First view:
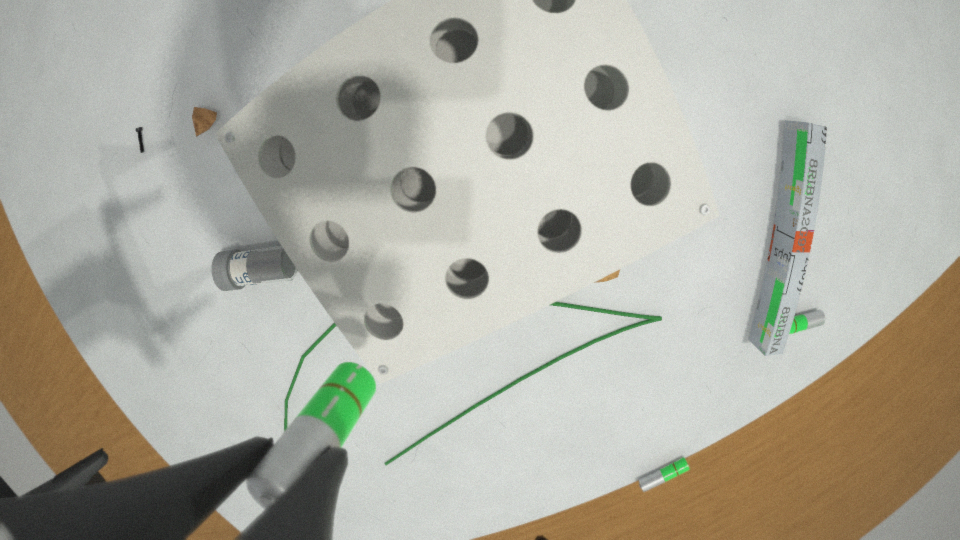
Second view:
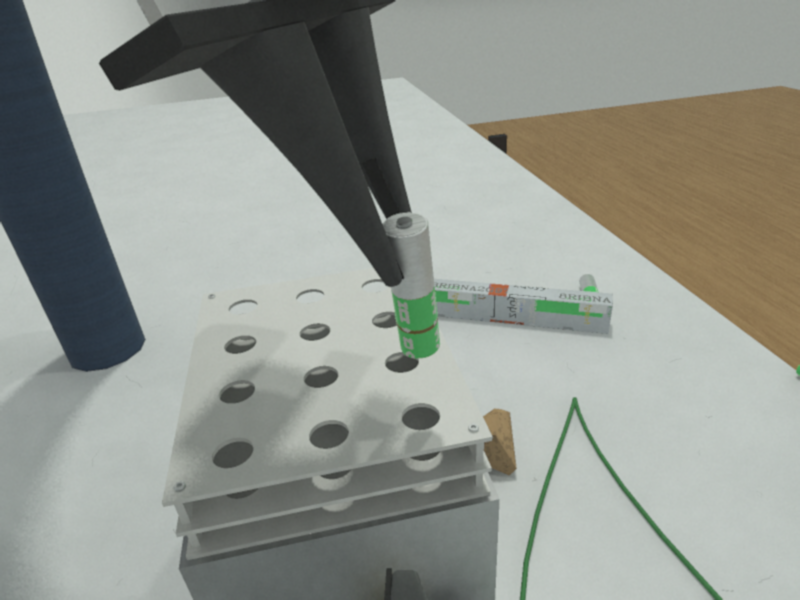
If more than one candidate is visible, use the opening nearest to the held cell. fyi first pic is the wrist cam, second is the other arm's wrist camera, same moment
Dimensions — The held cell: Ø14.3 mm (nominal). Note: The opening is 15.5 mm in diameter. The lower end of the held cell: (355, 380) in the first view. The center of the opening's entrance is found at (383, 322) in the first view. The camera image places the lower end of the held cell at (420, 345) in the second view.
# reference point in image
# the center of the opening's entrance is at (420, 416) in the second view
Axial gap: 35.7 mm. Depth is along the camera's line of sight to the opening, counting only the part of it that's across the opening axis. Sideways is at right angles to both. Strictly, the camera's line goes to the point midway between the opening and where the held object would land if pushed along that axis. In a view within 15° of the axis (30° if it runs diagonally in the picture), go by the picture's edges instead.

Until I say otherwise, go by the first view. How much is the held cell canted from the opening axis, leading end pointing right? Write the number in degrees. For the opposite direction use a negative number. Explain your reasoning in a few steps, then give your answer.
Leading end at (355, 380)
50 mm back along its center line: (271, 500)
If it were straight, that would be at (299, 508)
The difference has a component of 29.3 px left
At about 4.55 px/mm, that's 29.3 / 4.55 = 6.4 mm
Its back end leans asin(6.4 / 50) = 7° that way, so its leading end points right
Answer: 7
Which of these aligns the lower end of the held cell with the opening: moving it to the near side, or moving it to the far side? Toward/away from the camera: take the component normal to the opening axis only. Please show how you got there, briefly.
The first view: leading end at (355, 380), opening at (383, 322)
The second view: leading end at (420, 345), opening at (420, 416)
Let g be the gap along the axis, d the offset away from the first view's camera, and s the offset to the right in the first view
s ≈ -0.3 mm
In the first view it looks 20.3 mm out along the axis: 0.51 g + 0.86 d = 20.3
In the second view it looks 24.8 mm out along the axis: 0.73 g - 0.49 d + 0.47 s = 24.8
Solving: g = 35.8 mm, d = 2.4 mm
Answer: near side
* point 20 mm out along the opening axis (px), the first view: (370, 349)
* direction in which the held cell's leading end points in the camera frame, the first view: [0.16, -0.35, 0.92]
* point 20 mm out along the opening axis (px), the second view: (418, 376)
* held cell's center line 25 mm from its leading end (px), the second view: (413, 289)
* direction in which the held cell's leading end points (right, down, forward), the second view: [0.12, 0.76, 0.64]
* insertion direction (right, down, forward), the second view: [0.07, 0.84, 0.54]
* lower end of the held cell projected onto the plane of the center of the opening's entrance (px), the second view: (424, 419)
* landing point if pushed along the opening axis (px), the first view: (380, 326)
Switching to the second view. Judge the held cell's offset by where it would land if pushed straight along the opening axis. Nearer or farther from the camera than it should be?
nearer
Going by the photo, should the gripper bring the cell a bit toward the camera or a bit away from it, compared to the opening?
A bit away from the camera, 1.9 mm.
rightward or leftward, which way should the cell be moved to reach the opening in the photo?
leftward
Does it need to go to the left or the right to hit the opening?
left
